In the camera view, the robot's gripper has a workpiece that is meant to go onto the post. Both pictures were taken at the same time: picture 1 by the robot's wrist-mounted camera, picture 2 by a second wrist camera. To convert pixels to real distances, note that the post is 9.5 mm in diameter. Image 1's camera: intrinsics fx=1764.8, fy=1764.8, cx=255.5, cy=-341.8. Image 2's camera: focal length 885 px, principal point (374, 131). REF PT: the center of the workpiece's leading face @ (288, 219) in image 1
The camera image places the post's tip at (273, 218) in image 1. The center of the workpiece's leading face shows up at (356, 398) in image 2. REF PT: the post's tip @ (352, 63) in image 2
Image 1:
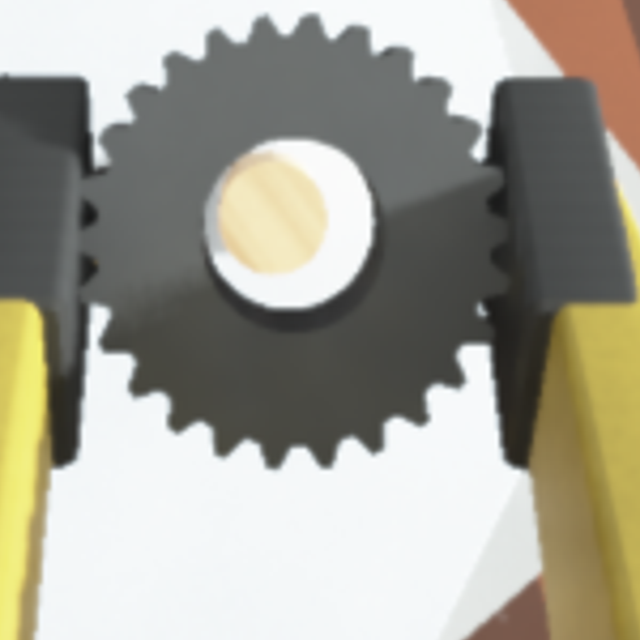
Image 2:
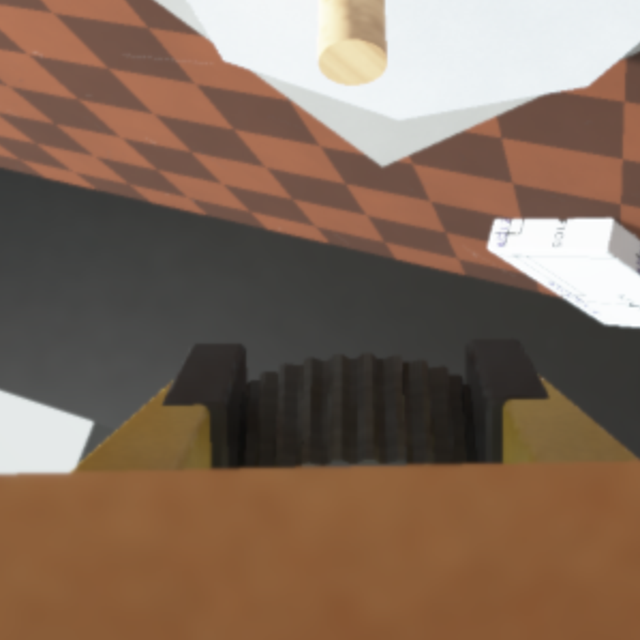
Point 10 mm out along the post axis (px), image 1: (276, 230)
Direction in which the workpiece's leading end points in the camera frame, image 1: [-0.01, 0.22, 0.98]
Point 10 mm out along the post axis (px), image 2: (353, 122)
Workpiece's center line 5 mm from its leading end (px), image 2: (357, 445)
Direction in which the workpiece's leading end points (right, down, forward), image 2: [-0.02, -0.80, 0.60]
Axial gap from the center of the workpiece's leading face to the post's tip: 45 mm
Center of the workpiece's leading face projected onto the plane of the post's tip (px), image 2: (353, 82)
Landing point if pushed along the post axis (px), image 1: (273, 171)
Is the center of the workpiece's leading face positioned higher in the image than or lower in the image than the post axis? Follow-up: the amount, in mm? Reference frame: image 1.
Higher, 4 mm
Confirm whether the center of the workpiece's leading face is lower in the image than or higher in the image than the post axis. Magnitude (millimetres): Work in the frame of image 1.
Higher, 4 mm
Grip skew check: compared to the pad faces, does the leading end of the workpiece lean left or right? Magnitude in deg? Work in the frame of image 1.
0°
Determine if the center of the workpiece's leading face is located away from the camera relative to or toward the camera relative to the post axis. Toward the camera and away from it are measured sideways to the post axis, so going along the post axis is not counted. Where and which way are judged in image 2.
Away
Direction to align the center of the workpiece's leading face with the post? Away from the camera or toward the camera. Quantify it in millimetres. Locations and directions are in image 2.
Toward, 4 mm
